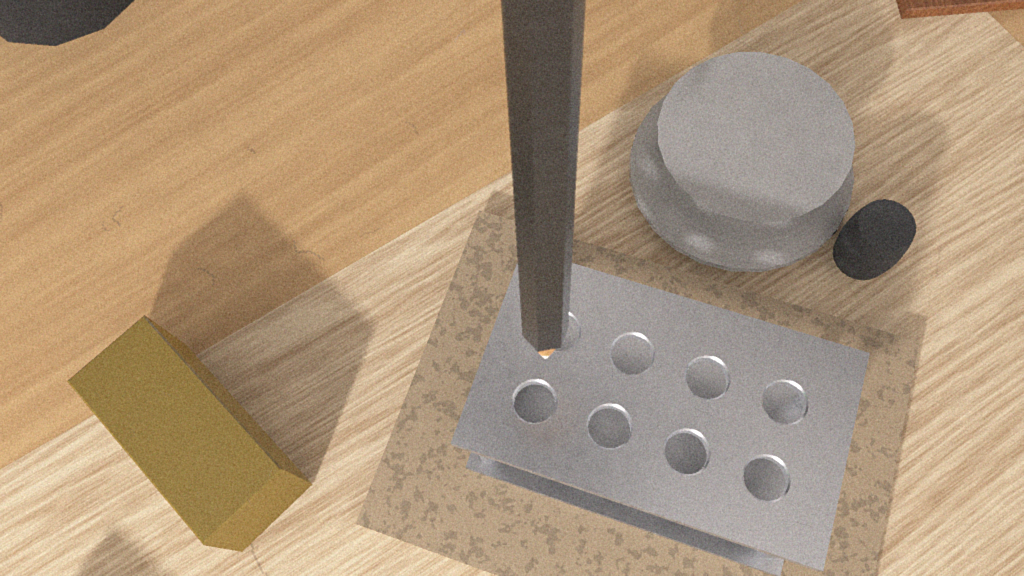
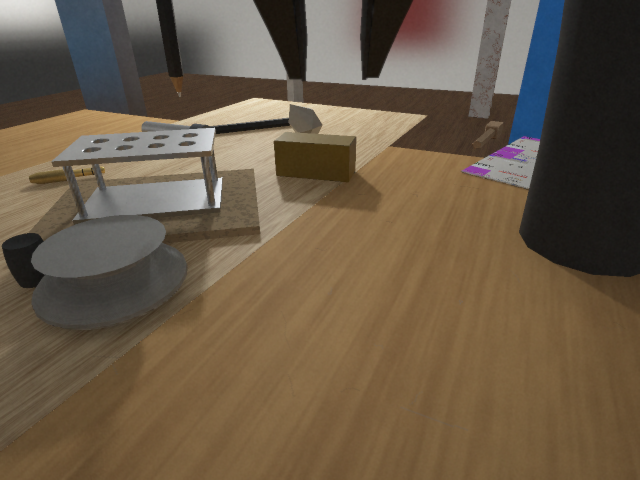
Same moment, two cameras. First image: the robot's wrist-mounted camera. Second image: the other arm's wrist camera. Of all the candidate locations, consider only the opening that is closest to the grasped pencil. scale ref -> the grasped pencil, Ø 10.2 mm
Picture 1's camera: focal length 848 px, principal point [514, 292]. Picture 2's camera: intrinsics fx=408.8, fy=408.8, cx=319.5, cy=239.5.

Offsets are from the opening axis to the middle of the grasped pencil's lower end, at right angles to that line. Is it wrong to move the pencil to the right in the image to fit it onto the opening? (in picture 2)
No
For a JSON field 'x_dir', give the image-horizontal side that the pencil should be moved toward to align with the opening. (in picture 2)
right
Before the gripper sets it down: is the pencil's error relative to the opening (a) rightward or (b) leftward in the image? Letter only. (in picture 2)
b
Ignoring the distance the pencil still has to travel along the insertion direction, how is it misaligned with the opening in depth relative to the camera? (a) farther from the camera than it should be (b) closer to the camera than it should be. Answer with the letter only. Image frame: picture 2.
b
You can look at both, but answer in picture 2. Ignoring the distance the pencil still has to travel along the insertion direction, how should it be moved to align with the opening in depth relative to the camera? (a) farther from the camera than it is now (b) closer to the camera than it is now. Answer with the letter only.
a
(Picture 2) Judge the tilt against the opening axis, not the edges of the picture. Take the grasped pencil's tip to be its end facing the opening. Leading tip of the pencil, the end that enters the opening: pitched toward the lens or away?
Away
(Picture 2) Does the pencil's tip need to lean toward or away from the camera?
It needs to lean toward the camera.
